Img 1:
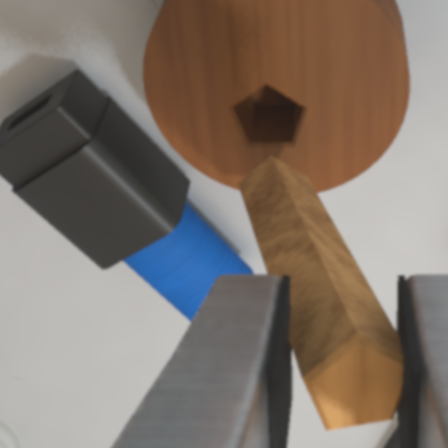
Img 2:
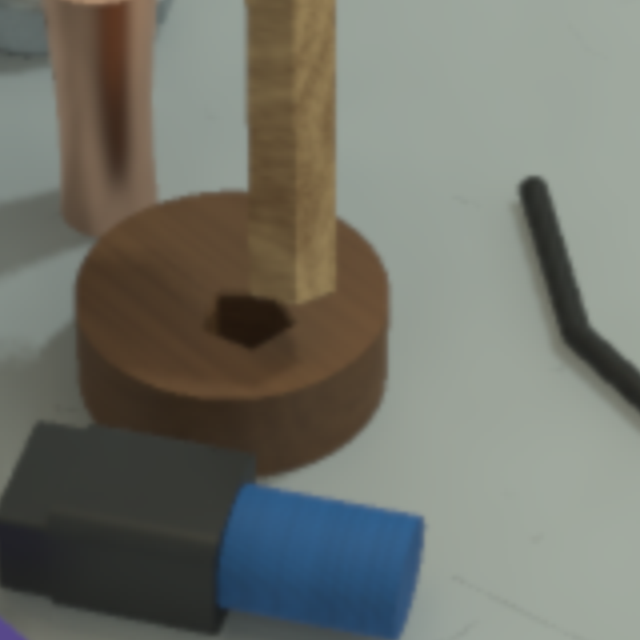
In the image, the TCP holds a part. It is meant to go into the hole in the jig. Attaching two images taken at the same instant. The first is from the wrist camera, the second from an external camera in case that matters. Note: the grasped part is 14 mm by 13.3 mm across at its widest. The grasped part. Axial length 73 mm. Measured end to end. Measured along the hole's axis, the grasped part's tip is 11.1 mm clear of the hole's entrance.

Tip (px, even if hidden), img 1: (273, 189)
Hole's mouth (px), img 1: (268, 119)
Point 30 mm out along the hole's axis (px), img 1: (256, 208)
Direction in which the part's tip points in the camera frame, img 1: [-0.23, -0.39, 0.89]
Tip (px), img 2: (292, 291)
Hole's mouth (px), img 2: (247, 316)
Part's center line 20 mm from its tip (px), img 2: (290, 171)
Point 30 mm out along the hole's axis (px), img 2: (247, 172)
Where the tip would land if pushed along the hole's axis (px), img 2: (291, 342)
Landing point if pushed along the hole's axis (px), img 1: (276, 158)
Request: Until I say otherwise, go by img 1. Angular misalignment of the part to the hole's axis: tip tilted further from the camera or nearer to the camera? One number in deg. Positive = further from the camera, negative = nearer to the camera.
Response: +18
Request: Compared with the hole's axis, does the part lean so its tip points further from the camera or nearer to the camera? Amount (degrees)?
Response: 18° further
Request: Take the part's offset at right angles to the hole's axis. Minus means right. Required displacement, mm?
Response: 3 mm
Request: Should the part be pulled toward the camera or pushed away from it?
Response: pulled
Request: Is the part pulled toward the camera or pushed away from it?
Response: pushed
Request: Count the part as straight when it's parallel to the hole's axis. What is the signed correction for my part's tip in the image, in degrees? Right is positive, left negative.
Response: 10°
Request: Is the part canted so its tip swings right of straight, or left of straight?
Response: Left
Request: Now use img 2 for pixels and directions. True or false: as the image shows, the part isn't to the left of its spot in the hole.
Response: True
